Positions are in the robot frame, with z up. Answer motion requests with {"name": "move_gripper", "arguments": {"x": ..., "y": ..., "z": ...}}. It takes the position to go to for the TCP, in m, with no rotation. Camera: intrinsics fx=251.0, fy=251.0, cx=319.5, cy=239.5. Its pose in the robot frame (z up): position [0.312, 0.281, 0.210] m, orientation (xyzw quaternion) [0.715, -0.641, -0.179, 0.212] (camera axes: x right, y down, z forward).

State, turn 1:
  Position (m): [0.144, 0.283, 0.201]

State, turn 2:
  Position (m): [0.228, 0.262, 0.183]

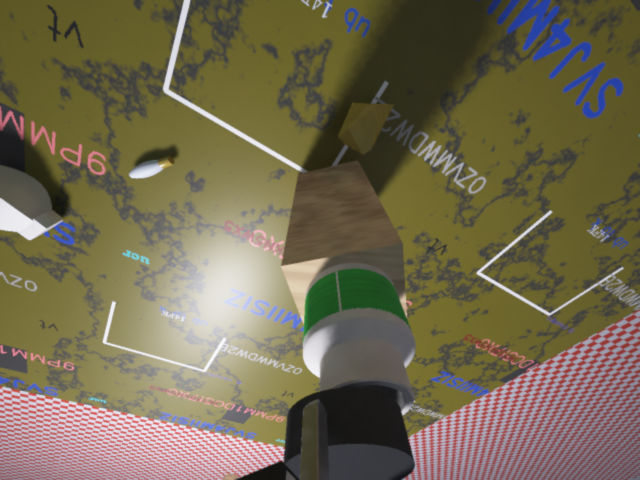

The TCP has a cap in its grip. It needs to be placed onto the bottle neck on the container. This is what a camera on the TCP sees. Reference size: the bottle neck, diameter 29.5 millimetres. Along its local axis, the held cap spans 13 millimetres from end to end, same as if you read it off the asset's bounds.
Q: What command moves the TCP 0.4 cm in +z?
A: {"name": "move_gripper", "arguments": {"x": 0.228, "y": 0.262, "z": 0.187}}
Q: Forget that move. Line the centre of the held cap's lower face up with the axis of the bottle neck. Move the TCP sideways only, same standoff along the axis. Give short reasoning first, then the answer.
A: Now at [0.228, 0.262, 0.183]
Move by [0.002, -0.007, 0.000]
x: 0.228 + 0.002 = 0.230
y: 0.262 - 0.007 = 0.255
z: 0.183 + 0.000 = 0.183
Answer: {"name": "move_gripper", "arguments": {"x": 0.230, "y": 0.255, "z": 0.183}}
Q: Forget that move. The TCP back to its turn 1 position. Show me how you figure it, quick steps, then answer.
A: Now at [0.228, 0.262, 0.183]
Move by [-0.084, 0.021, 0.018]
x: 0.228 - 0.084 = 0.144
y: 0.262 + 0.021 = 0.283
z: 0.183 + 0.018 = 0.201
Answer: {"name": "move_gripper", "arguments": {"x": 0.144, "y": 0.283, "z": 0.201}}
